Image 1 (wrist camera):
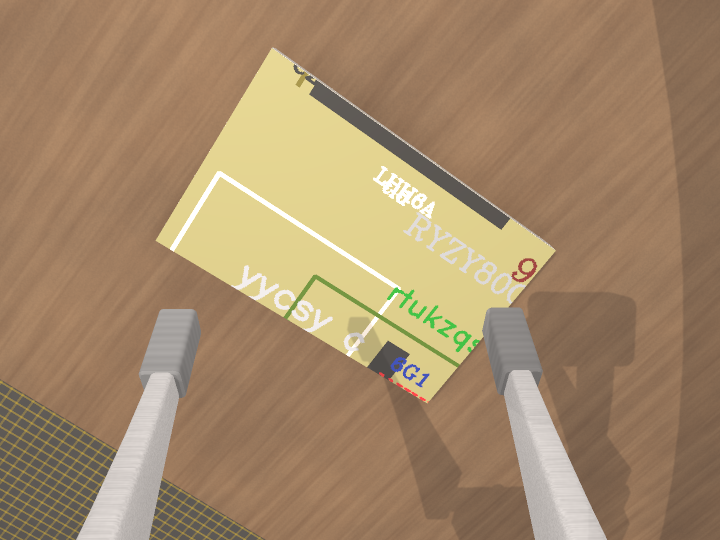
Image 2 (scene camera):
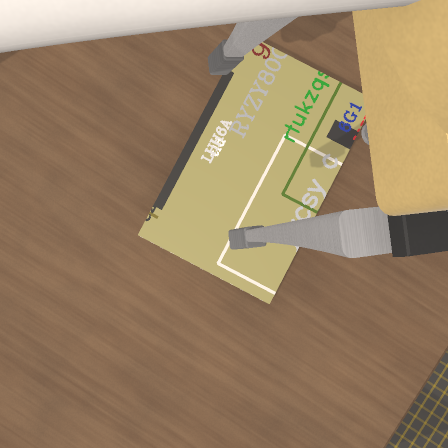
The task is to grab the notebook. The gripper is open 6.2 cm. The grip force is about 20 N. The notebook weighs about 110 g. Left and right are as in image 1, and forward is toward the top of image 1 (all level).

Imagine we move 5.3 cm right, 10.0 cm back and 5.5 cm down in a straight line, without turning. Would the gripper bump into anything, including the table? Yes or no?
No
